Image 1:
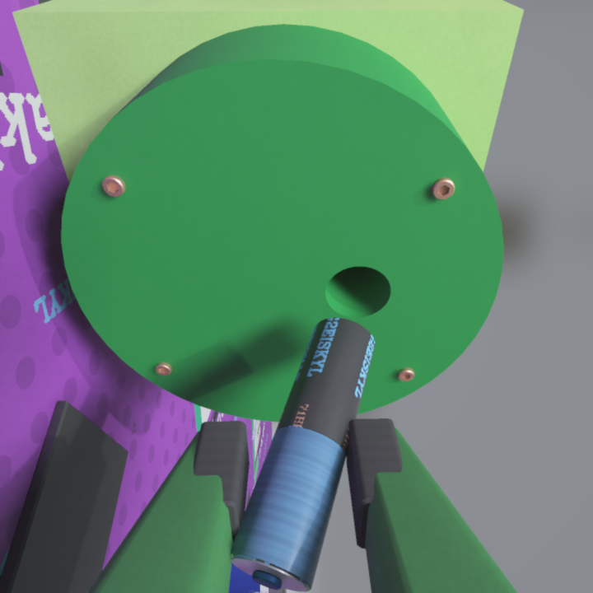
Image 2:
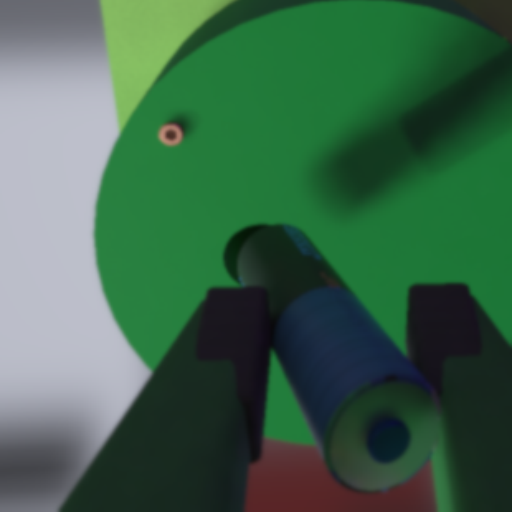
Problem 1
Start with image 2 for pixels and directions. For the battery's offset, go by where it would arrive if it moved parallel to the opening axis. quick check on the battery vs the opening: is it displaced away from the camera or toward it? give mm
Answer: toward the camera, 5.8 mm
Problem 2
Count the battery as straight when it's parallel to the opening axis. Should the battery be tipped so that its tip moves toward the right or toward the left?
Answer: Its tip should move toward the right.
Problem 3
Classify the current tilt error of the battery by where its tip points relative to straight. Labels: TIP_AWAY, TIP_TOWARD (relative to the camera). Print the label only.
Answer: TIP_AWAY
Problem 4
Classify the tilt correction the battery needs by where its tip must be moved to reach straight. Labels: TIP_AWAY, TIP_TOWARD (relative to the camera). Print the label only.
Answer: TIP_TOWARD
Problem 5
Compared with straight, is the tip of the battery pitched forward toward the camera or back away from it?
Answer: The tip is pitched back away from the camera.
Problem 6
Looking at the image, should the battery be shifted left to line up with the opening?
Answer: Yes
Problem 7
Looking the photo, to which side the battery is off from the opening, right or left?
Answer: Right
